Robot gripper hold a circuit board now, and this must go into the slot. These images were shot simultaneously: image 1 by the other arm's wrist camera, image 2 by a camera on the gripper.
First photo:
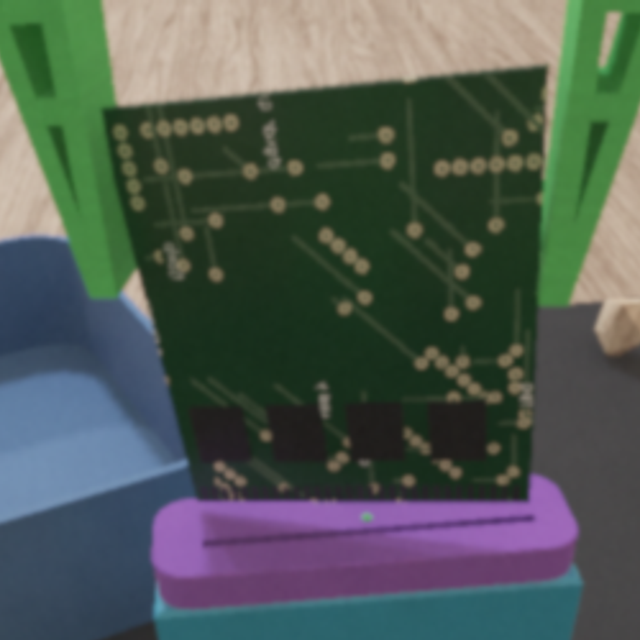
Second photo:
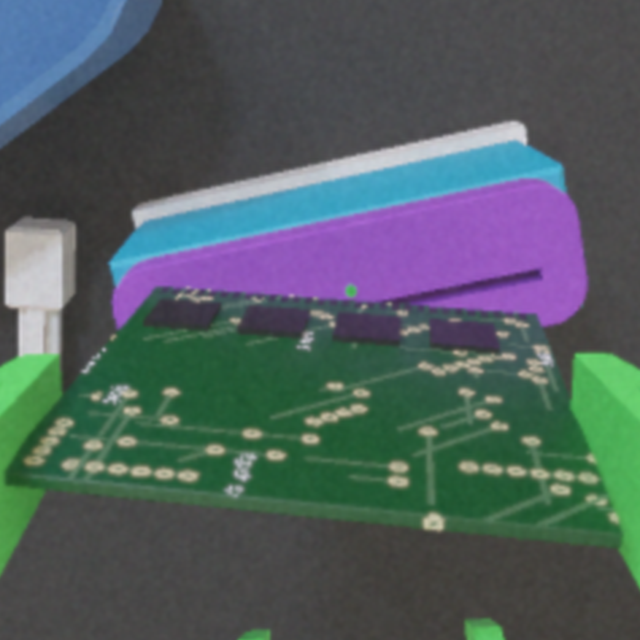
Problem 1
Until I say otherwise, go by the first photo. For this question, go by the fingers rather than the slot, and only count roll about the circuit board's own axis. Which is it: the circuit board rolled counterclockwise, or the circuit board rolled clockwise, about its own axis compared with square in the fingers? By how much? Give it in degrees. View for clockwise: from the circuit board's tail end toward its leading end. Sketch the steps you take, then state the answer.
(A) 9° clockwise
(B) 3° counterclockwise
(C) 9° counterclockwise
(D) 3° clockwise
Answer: Across its leading end, its midline runs from (203, 500) to (523, 500)
Square in the fingers, that would run from (202, 505) to (523, 495)
So it's rolled about 3° clockwise
Answer: D
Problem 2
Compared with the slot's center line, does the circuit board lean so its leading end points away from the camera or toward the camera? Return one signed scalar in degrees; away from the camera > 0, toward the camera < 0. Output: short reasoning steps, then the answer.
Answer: Leading end at (357, 500)
50 mm back along its center line: (327, 233)
If it were straight, that would be at (359, 229)
The difference has a component of 2.2 px toward the camera
At about 2.5 px/mm, that's 2.2 / 2.5 = 0.9 mm
Its tail end leans asin(0.9 / 50) = 1° that way, so its leading end points away from the camera
Answer: 1
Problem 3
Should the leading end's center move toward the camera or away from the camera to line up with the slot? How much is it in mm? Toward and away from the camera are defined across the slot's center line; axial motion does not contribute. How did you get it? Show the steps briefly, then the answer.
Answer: The first photo: leading end at (357, 500), slot at (369, 530)
The second photo: leading end at (341, 303), slot at (355, 311)
Let g be the gap along the axis, d the offset away from the first photo's camera, and s the offset to the right in the first photo
s ≈ -2.3 mm
In the first photo it looks 5.6 mm out along the axis: 0.79 g + 0.61 d + 0.01 s = 5.6
In the second photo it looks -1.7 mm out along the axis: 0.28 g - 0.95 d + 0.09 s = -1.7
Solving: g = 4.8 mm, d = 3.0 mm
Answer: 3.0 mm toward
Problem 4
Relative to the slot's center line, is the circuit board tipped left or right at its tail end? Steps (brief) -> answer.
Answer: Leading end at (357, 500)
50 mm back along its center line: (327, 233)
If it were straight, that would be at (359, 229)
The difference has a component of 32.2 px left
At about 6.65 px/mm, that's 32.2 / 6.65 = 4.8 mm
Its tail end leans asin(4.8 / 50) = 6° that way, so its leading end points right
Answer: left
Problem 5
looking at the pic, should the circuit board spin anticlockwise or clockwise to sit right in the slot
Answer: anticlockwise
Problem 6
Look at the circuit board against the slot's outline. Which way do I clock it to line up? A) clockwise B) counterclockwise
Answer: B
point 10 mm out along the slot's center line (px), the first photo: (370, 486)
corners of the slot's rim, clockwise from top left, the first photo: (205, 540), (530, 514), (533, 521), (205, 547)
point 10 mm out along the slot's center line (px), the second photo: (358, 329)
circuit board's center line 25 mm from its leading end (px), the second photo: (330, 355)
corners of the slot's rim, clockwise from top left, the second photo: (178, 341), (537, 268), (539, 280), (181, 353)
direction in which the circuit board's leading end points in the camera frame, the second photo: [0.15, -0.29, 0.94]
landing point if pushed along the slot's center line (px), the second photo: (340, 296)
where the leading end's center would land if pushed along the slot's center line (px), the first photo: (357, 521)
